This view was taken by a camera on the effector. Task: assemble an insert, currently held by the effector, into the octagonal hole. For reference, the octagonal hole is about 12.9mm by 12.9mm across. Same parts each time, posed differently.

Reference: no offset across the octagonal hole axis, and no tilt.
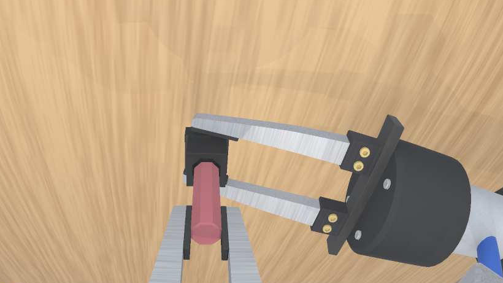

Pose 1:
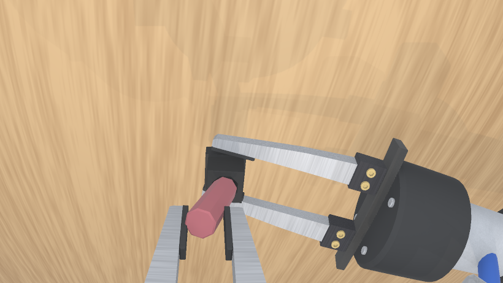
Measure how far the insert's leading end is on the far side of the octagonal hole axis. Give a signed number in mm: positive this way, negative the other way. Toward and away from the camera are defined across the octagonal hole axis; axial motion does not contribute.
-6
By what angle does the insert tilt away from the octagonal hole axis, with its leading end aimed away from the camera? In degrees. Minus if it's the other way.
15
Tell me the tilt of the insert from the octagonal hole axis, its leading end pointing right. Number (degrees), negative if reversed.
12
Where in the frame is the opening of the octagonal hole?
[224, 187]
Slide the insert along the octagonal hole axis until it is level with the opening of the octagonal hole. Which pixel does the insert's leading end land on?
[224, 178]
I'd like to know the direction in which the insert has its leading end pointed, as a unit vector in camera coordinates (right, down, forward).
[0.28, -0.26, 0.93]
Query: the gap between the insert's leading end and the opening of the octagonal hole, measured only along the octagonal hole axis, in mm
10 mm
